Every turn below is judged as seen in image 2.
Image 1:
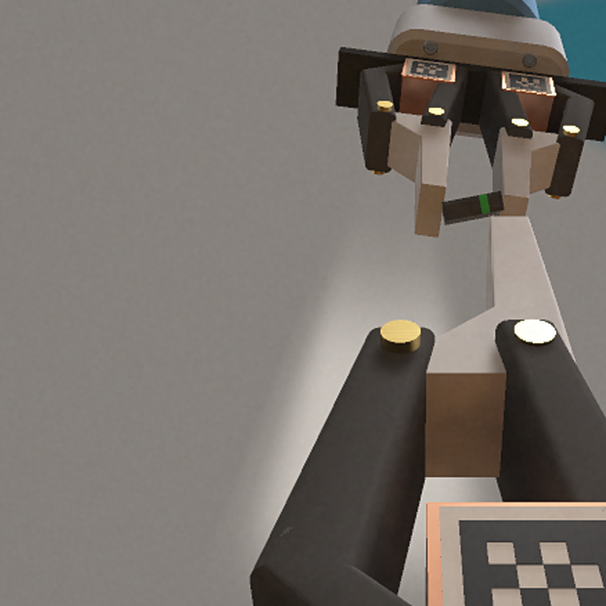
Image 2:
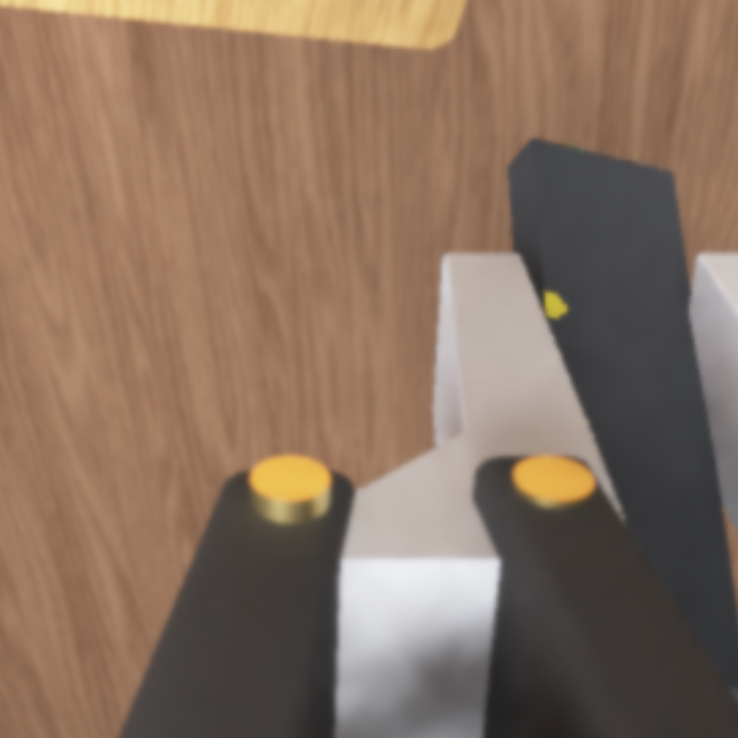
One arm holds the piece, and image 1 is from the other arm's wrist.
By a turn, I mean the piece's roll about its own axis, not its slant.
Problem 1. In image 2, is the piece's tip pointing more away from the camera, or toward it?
away
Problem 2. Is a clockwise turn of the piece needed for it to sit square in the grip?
no
